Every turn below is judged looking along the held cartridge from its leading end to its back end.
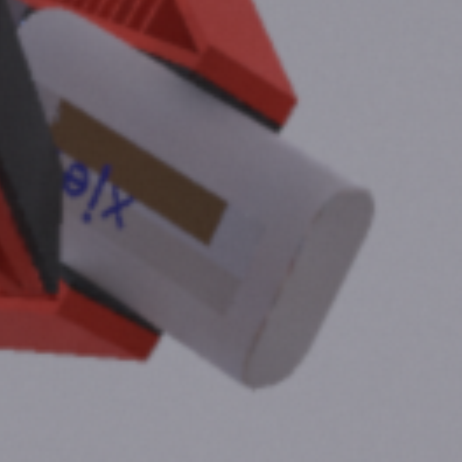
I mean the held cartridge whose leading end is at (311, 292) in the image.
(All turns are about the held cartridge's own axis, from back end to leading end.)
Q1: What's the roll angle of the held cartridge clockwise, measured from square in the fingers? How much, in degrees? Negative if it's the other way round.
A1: -13
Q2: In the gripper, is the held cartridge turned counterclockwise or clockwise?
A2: counterclockwise
